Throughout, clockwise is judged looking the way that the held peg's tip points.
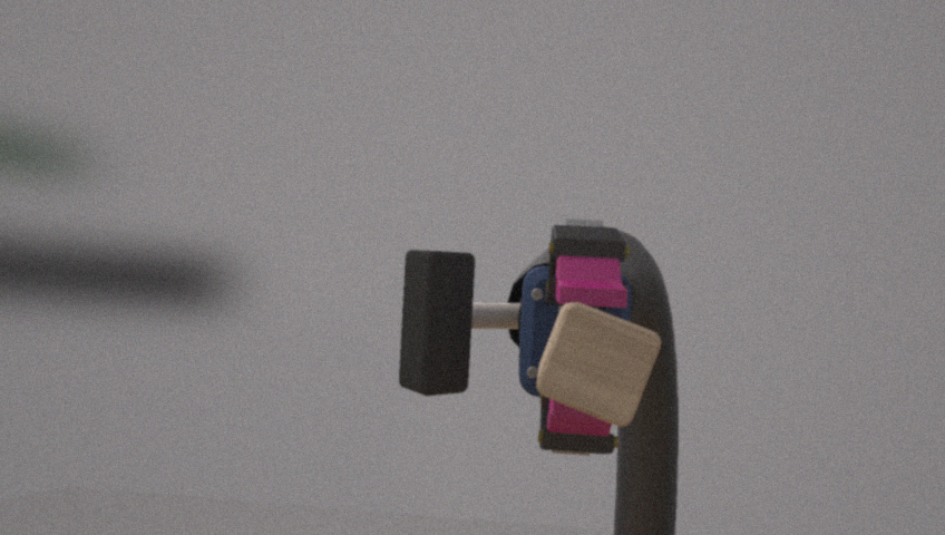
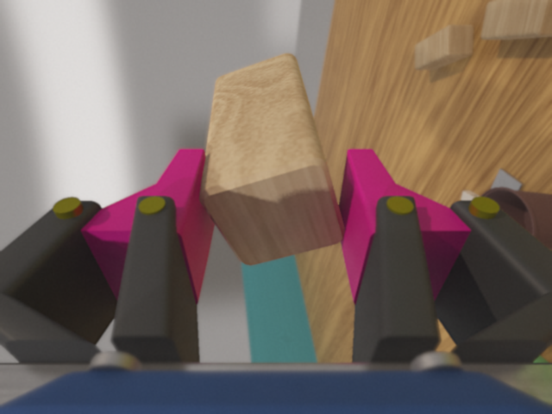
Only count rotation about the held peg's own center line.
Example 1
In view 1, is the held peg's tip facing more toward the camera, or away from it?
toward
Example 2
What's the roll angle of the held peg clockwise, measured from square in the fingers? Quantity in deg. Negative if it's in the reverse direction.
-18
